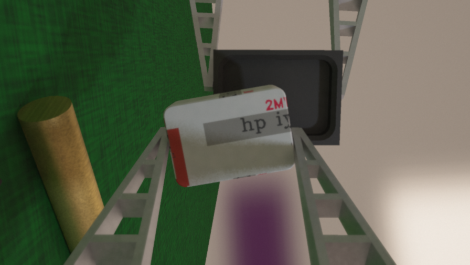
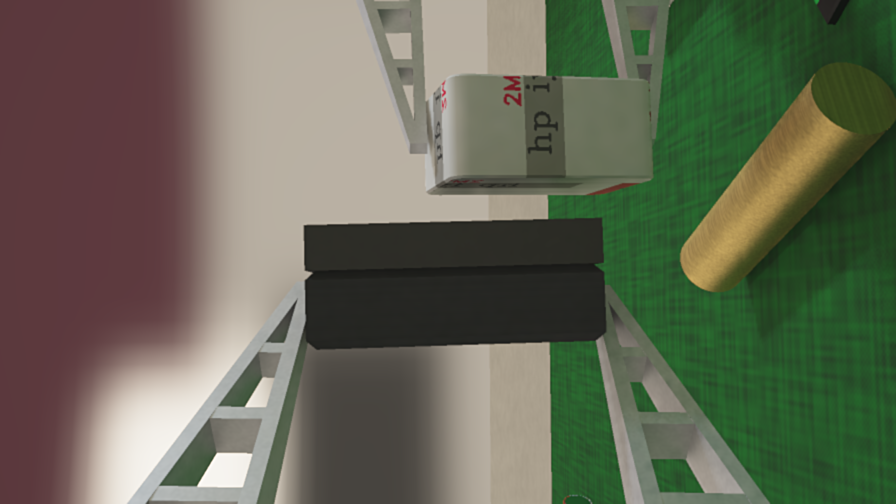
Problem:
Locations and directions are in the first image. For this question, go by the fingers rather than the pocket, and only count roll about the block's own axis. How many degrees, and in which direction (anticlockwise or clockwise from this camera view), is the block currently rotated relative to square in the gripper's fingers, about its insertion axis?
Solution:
10°, anticlockwise
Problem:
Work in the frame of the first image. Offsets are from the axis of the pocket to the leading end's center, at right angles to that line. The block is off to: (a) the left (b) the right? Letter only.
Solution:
a
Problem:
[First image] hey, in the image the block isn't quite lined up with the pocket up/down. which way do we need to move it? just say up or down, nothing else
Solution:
up
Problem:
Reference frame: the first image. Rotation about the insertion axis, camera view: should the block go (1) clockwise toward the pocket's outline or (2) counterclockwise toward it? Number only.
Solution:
1
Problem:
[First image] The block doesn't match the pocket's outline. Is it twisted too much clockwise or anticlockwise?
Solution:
anticlockwise
